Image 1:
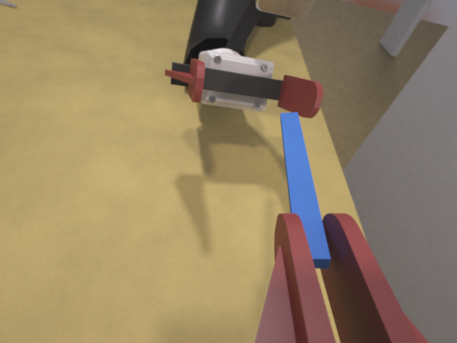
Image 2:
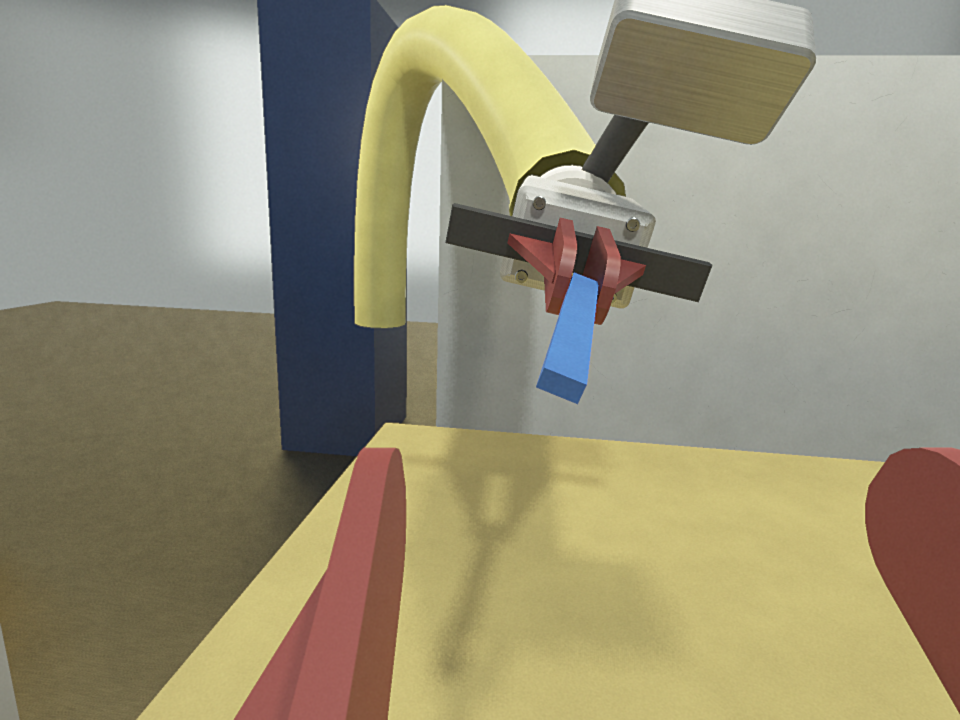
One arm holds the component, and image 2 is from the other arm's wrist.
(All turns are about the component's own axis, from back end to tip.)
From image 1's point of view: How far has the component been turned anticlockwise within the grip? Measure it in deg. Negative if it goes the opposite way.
+7
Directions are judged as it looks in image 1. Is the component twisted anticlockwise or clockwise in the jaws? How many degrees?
anticlockwise, 7°
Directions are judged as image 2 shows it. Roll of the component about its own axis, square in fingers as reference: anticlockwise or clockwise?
clockwise
